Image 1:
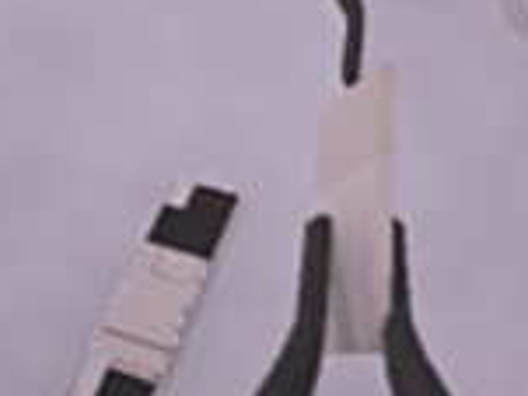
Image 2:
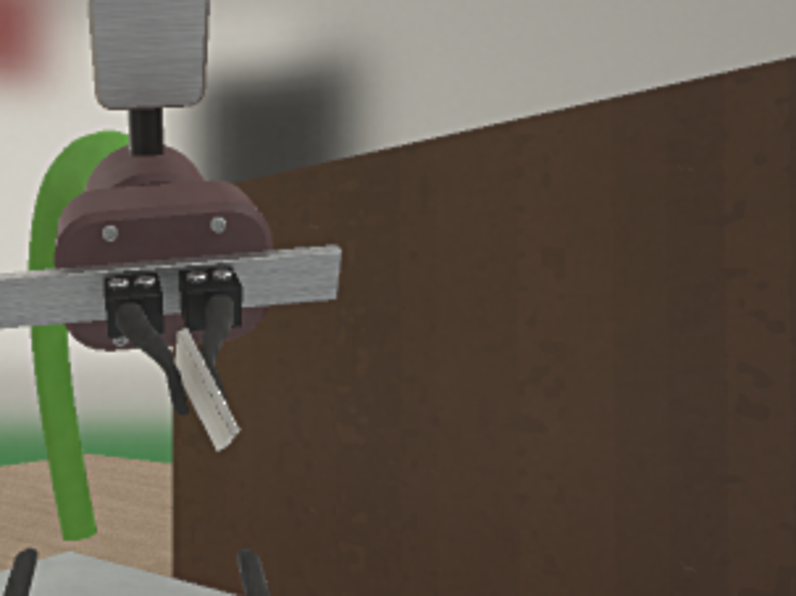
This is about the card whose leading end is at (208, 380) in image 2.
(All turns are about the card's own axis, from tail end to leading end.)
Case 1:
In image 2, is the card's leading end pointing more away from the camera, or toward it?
toward

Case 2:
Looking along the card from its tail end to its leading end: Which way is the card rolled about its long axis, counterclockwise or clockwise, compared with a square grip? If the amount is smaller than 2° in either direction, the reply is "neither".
clockwise
